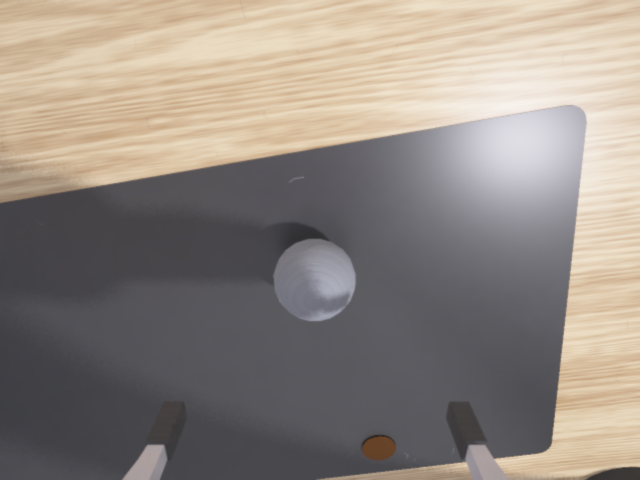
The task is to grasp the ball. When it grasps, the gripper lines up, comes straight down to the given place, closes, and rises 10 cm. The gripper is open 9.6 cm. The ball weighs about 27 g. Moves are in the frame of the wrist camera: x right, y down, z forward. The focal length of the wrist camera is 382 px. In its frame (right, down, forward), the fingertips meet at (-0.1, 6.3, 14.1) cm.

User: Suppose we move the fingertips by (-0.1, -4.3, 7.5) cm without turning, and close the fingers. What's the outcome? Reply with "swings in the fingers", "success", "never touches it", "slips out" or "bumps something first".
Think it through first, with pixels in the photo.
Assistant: Open fingertips: (231, 274) and (401, 275)
Their height above the table: 1.3 cm
Way in: clear.
The fingers overlap it by 3.1 cm from their tips.
Width at the pads: 4.3 cm
Once gripped, the pads press on it head-on.
Weight: about 27 g
Center of mass: (314, 279), 0.2 cm horizontally from the middle of where it's gripped
The pads can hold that.
Answer: success
